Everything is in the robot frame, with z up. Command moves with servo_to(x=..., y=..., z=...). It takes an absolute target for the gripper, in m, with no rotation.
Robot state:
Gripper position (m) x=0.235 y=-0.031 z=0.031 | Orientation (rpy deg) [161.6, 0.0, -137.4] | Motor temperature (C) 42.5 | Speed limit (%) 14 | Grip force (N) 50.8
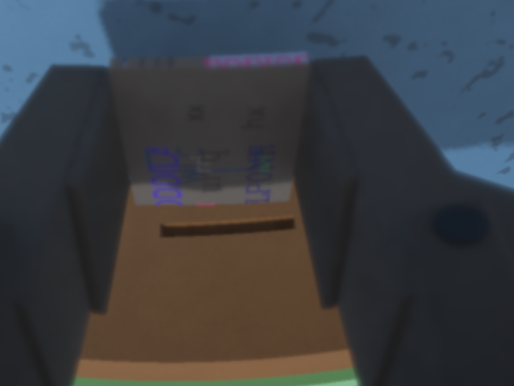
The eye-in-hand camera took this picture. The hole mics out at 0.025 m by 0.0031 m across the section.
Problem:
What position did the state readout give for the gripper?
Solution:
x=0.235 y=-0.031 z=0.031
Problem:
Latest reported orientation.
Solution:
[161.6, 0.0, -137.4]
